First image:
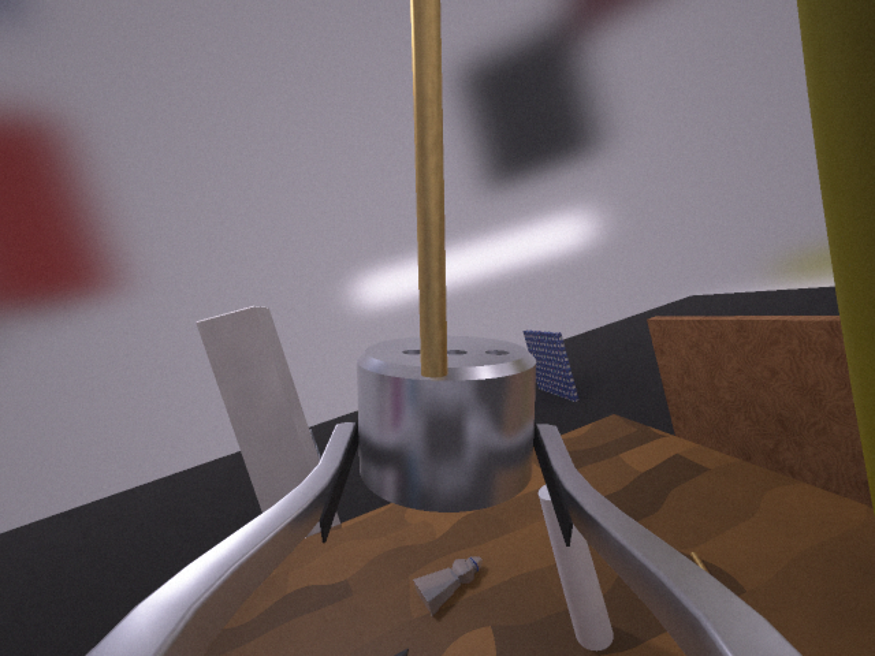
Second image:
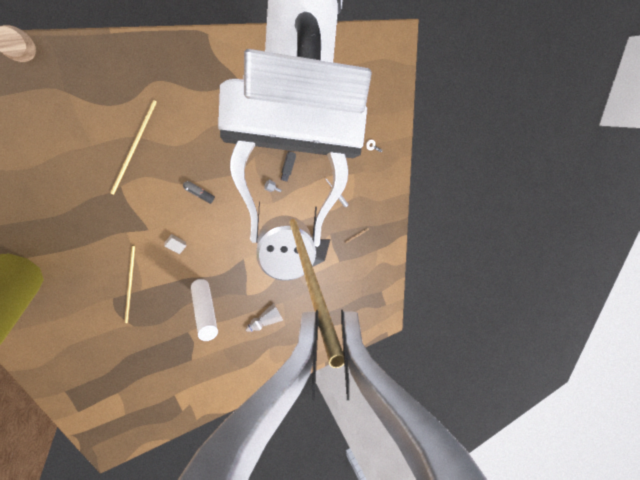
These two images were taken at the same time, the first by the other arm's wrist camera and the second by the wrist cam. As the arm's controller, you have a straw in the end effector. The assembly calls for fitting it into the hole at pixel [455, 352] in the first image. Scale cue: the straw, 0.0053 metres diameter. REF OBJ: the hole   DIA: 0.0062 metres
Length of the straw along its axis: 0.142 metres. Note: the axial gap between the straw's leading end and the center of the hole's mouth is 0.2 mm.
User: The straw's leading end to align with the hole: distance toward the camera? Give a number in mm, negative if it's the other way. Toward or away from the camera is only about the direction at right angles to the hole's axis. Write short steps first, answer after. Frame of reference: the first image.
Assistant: The first image: leading end at (434, 374), hole at (455, 352)
The second image: leading end at (292, 222), hole at (284, 249)
Let g be the gap along the axis, d the offset away from the first image's camera, and s the offset to the right in the first image
s ≈ -4.7 mm
In the first image it looks -4.4 mm out along the axis: 0.98 g + 0.2 d = -4.4
In the second image it looks -19.7 mm out along the axis: 0.38 g + 0.91 d - 0.18 s = -19.7
Solving: g = 0.1 mm, d = -22.6 mm
So: -22.6
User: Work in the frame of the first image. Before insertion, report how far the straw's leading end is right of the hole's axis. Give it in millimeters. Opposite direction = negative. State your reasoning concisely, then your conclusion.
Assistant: Leading end at (434, 374), hole at (455, 352)
Gap along the axis ≈ 0.2 mm
Pushed straight in, it lands at (434, 375)
Its miss has a component of 20.7 px left
Scale that way ≈ 4.4 px/mm
Offset = 20.7 / 4.4 = 4.7 mm
So: -4.7
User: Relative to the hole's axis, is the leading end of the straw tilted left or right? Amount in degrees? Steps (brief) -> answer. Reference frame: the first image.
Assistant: Leading end at (434, 374)
50 mm back along its center line: (428, 106)
If it were straight, that would be at (434, 105)
The difference has a component of 6.4 px left
At about 5.5 px/mm, that's 6.4 / 5.5 = 1.2 mm
Its back end leans asin(1.2 / 50) = 1° that way, so its leading end points right
So: 1° right
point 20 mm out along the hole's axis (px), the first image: (456, 273)
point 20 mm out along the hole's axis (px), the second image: (285, 259)
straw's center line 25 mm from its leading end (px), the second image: (296, 233)
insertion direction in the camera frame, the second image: [-0.16, -0.35, 0.92]
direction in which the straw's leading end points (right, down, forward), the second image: [-0.18, -0.36, 0.91]
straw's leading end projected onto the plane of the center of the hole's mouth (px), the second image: (292, 221)
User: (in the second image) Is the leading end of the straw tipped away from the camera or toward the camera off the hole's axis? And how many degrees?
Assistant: 1° toward
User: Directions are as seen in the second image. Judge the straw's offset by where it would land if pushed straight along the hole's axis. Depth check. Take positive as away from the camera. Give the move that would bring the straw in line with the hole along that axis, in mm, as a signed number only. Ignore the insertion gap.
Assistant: +20.9
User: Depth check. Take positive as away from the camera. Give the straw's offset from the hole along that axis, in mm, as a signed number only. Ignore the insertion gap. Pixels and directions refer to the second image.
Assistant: -20.9
